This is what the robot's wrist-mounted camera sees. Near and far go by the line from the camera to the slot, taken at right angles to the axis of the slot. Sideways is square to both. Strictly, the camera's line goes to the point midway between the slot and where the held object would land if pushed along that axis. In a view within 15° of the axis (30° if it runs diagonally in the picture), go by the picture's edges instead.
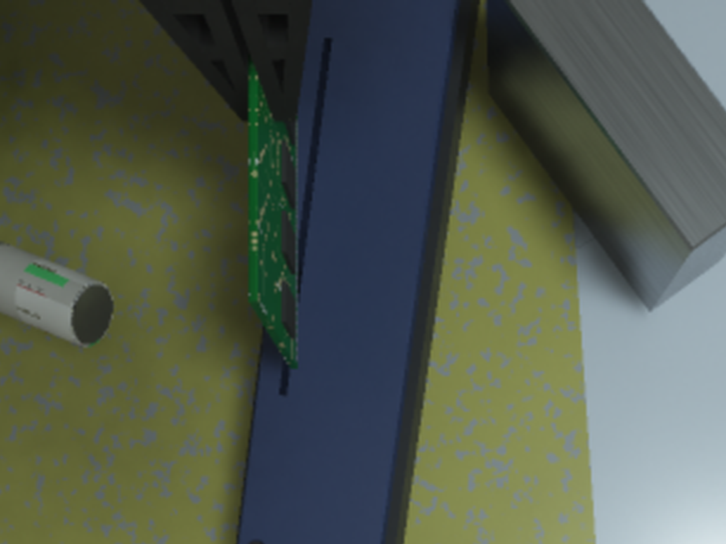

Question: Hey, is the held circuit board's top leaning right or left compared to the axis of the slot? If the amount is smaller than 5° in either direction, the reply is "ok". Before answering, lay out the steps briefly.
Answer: Bottom at [295, 185]
20 mm back along its center line: [278, 133]
If it were straight, that would be at [267, 138]
The difference has a component of 12.5 px right
At about 5.0 px/mm, that's 12.5 / 5.0 = 2.5 mm
Its top leans asin(2.5 / 20) = 7° that way, so its bottom points left
Answer: Right
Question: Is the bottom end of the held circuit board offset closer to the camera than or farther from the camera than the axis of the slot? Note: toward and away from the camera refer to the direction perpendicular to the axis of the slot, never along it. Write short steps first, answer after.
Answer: Bottom at [295, 185], slot at [305, 219]
Gap along the axis ≈ 9.6 mm
Pushed straight in, it lands at [306, 203]
Its miss has a component of 12.5 px farther from the camera
Scale that way ≈ 4.05 px/mm
Offset = 12.5 / 4.05 = 3.1 mm
Answer: Farther
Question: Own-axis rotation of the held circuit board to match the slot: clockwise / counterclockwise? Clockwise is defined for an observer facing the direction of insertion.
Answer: Clockwise
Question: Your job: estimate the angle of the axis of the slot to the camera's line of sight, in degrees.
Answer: 27°
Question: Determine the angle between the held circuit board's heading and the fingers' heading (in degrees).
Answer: 0°
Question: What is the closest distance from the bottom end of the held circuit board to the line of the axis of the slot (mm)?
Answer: 3.8 mm
